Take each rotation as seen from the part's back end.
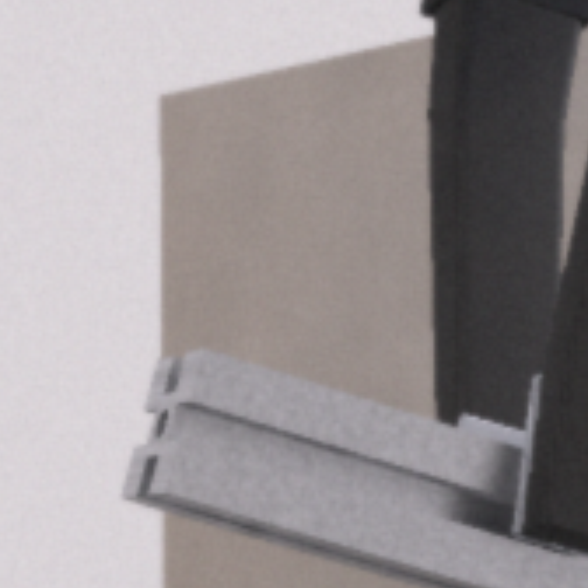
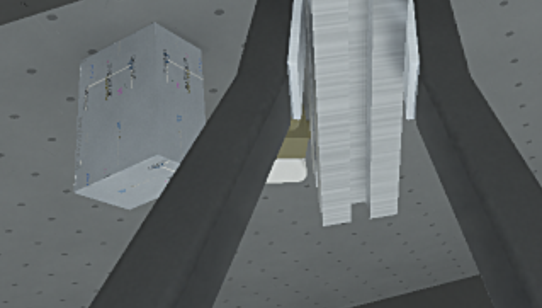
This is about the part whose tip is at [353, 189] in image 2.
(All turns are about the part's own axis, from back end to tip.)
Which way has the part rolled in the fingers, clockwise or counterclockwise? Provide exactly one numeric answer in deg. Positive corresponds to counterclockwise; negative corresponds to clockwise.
10

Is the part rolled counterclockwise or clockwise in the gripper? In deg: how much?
10° counterclockwise
